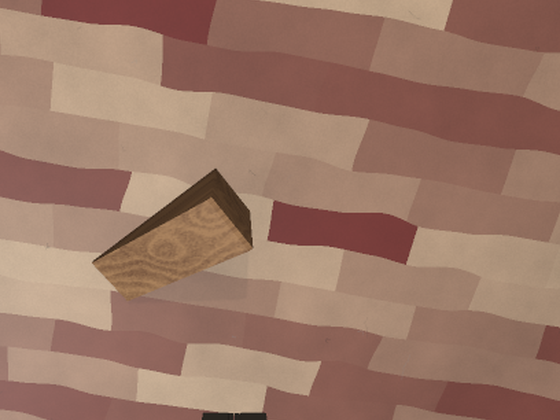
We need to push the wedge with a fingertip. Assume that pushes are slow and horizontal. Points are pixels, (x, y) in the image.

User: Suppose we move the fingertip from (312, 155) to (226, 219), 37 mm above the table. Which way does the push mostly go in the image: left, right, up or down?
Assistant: left

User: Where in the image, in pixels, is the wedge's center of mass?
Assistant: (185, 234)

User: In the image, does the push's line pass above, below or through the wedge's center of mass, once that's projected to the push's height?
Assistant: Through it

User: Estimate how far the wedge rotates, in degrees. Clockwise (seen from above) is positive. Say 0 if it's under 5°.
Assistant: 0
